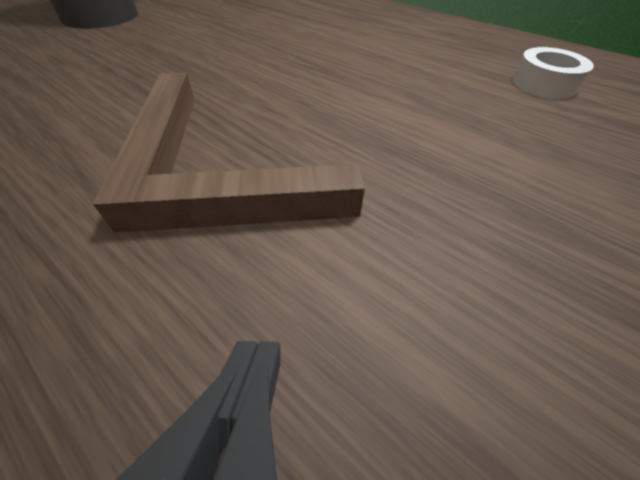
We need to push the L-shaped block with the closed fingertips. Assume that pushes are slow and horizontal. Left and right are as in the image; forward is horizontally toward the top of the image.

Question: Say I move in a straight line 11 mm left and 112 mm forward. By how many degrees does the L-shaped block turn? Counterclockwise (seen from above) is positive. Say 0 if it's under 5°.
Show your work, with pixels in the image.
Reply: The push goes from [258, 353] to [264, 148].
In the image, it goes mostly up.
The center of mass is at [196, 161]. Projected to the push's height, it's at [194, 154].
The push's line passes right of the center of mass.
Pushing up, right of the center of mass, turns it counterclockwise.
Answer: 22
